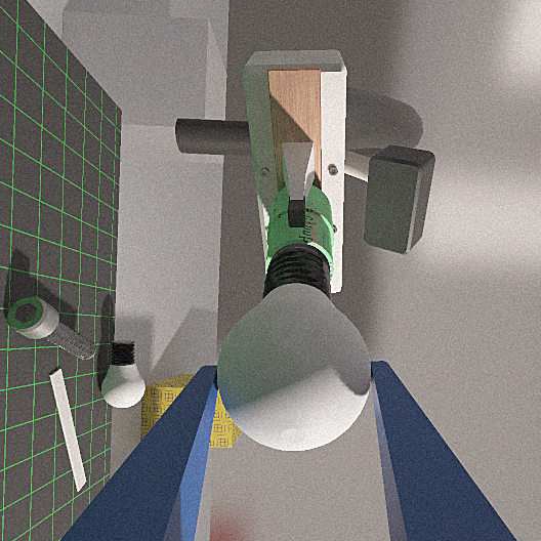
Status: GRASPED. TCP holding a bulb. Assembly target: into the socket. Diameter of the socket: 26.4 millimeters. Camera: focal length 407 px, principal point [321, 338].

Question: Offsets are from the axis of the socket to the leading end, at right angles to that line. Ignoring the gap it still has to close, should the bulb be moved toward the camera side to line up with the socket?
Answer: No
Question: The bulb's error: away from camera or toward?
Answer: Toward the camera.
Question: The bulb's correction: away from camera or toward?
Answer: Away from the camera.
